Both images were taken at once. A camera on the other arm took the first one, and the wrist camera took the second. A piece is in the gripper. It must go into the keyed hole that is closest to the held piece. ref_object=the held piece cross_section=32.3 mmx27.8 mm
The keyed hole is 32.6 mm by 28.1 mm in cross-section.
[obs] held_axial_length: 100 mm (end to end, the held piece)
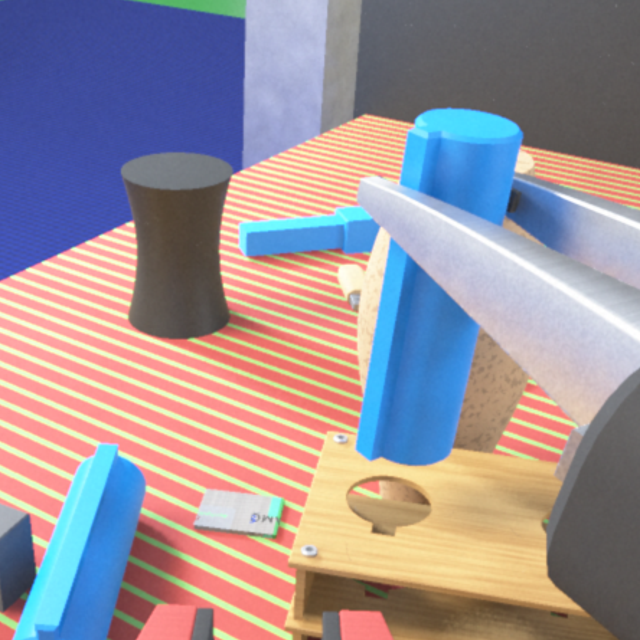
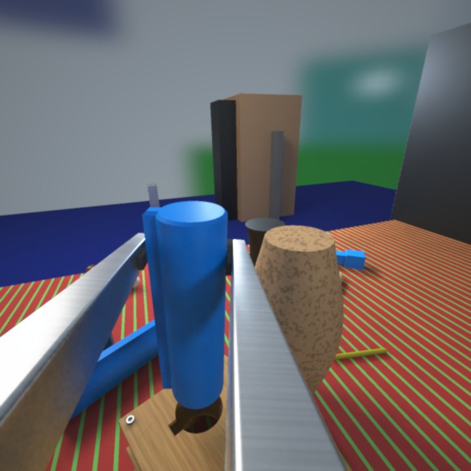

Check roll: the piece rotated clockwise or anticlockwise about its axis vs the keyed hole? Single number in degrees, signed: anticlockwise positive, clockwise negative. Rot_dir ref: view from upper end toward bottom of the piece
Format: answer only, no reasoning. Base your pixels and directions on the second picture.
-42
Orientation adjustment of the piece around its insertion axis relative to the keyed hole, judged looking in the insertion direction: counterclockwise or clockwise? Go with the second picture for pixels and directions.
counterclockwise
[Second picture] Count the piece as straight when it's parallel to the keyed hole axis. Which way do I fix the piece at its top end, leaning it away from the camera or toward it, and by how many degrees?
Away from the camera, 3°
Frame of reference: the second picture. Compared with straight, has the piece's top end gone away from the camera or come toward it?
Toward
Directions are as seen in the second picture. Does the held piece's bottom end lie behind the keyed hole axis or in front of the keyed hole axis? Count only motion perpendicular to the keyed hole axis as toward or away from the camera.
in front
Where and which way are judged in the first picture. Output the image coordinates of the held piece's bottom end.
(406, 443)
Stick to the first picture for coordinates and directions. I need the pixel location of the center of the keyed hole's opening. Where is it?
(389, 500)
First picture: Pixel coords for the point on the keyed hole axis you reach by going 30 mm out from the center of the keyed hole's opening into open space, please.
(398, 422)
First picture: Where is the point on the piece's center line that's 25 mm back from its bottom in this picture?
(420, 373)
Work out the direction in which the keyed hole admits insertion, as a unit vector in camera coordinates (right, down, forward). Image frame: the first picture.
[-0.01, 0.85, 0.53]
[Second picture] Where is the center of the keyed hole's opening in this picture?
(199, 407)
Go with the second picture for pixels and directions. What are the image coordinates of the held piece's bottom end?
(198, 384)
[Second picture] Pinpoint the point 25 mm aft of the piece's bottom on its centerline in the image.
(197, 351)
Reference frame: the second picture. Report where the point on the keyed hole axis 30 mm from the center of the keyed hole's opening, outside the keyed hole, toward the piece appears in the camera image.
(195, 371)
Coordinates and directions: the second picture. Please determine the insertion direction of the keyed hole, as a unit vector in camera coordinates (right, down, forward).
[0.02, 0.93, 0.38]
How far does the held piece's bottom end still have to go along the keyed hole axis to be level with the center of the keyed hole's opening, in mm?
24 mm
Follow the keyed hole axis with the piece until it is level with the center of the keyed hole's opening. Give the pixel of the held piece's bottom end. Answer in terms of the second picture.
(201, 413)
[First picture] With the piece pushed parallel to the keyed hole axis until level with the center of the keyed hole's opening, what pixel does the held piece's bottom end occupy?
(399, 503)
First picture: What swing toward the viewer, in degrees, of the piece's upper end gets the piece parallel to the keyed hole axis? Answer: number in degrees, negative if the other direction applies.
1
